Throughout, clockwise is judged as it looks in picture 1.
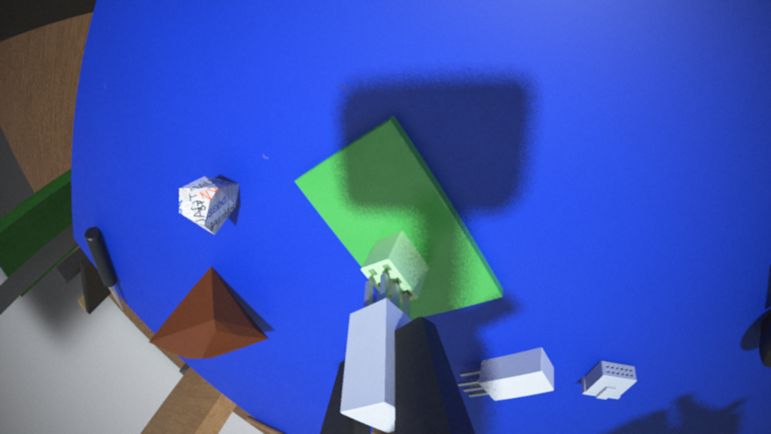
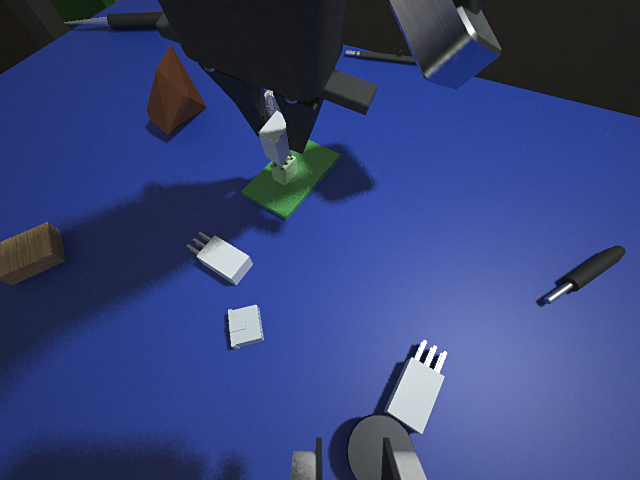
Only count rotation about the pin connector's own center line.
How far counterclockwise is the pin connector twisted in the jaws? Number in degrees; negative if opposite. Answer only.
-11
